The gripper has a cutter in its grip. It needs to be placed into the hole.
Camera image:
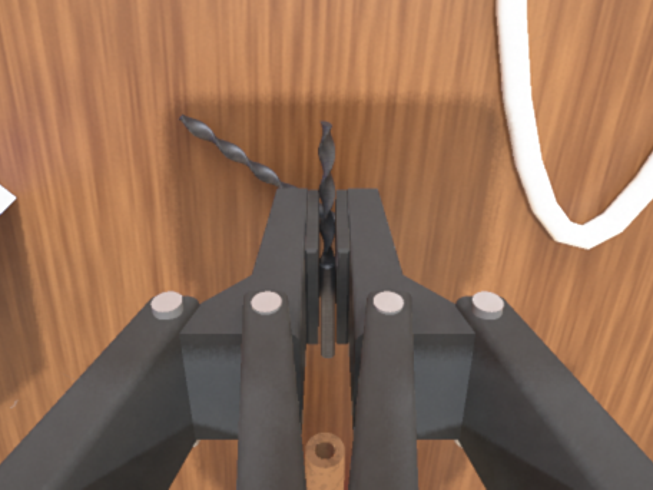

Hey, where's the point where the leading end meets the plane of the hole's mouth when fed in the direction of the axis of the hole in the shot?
(327, 450)

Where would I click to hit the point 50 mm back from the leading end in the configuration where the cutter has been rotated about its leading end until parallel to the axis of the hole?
(328, 166)

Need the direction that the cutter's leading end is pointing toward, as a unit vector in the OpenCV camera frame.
[0.01, 0.90, 0.43]

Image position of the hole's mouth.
(325, 449)

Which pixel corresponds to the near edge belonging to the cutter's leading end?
(328, 359)

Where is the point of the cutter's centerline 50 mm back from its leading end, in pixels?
(326, 167)

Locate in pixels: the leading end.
(327, 354)

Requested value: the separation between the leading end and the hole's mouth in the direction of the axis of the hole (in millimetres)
33.8 mm

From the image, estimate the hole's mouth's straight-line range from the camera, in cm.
16.8 cm

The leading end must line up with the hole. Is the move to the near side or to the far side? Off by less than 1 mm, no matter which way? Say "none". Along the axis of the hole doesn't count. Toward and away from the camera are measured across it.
none

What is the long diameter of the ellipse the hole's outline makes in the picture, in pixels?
20 px

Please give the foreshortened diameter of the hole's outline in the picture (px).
18 px
